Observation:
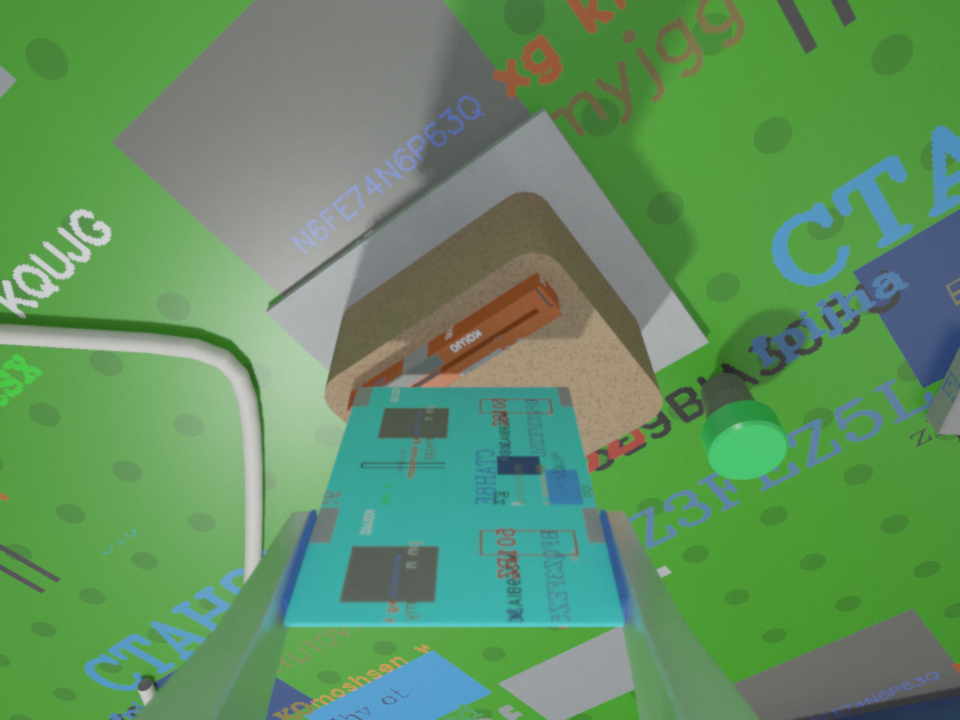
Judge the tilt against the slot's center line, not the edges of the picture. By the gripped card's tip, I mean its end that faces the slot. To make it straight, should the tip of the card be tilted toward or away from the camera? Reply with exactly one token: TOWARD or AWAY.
TOWARD
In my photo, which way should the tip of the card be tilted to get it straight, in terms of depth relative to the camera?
Toward the camera
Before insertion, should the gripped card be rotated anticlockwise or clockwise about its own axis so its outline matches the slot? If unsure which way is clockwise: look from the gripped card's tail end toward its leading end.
anticlockwise
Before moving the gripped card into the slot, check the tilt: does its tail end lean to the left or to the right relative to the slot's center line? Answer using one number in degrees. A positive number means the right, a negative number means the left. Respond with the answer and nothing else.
-1.1
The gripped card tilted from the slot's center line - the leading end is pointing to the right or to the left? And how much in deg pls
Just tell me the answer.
right, 1.1 degrees
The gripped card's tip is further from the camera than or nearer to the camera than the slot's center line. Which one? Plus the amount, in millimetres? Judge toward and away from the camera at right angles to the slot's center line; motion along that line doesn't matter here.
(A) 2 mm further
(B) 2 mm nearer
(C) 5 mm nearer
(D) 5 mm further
D
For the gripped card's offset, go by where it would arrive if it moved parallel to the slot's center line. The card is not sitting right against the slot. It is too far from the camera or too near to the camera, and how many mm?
Too far from the camera, by 5 mm.
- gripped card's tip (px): [463, 388]
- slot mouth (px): [450, 364]
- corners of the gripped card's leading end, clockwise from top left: [364, 386], [563, 386], [563, 389], [364, 389]
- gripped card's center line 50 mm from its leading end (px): [459, 497]
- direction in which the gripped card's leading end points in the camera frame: [0.00, -0.40, 0.92]
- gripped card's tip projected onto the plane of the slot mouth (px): [463, 380]
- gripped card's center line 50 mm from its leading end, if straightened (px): [463, 535]
